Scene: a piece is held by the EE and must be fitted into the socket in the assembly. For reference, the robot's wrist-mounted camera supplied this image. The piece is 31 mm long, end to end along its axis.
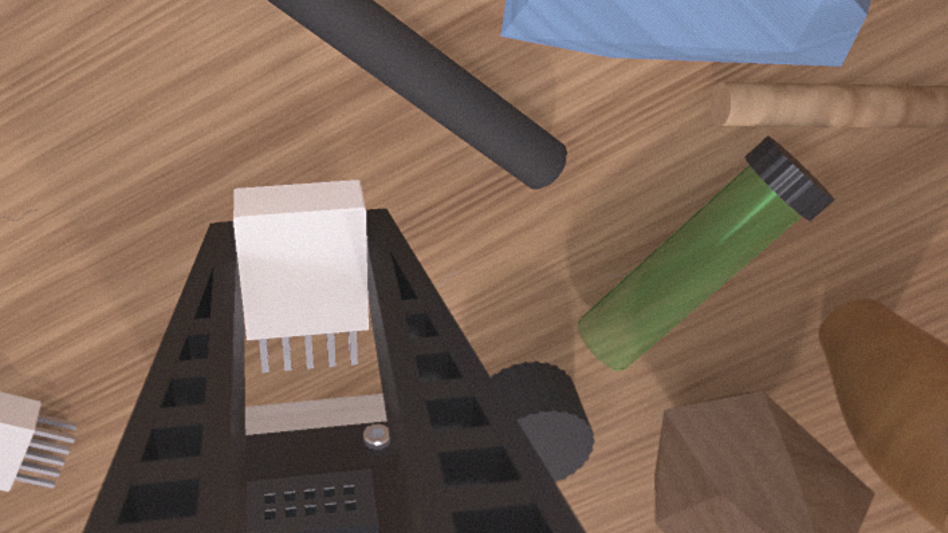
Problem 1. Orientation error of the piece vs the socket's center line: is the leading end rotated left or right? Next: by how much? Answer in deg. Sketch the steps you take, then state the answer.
Leading end at (309, 358)
30 mm back along its center line: (298, 202)
If it were straight, that would be at (297, 202)
The difference has a component of 1.6 px right
At about 6.99 px/mm, that's 1.6 / 6.99 = 0.2 mm
Its tail end leans asin(0.2 / 30) = 0° that way
Answer: 0°
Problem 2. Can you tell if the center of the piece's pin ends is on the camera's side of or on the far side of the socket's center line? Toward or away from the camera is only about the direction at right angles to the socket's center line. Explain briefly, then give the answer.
Leading end at (309, 358), socket at (310, 502)
Gap along the axis ≈ 31.8 mm
Pushed straight in, it lands at (319, 493)
Its miss has a component of 7.9 px away from the camera
Scale that way ≈ 4.51 px/mm
Offset = 7.9 / 4.51 = 1.8 mm
Answer: far side
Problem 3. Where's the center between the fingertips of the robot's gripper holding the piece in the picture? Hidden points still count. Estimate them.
(301, 242)
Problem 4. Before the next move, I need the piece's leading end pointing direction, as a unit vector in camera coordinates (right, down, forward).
[0.01, 0.84, 0.54]
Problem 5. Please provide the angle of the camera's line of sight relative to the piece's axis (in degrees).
48
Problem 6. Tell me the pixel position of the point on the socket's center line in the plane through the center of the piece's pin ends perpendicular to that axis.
(298, 367)
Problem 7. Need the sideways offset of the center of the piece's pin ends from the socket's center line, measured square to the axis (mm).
2.5
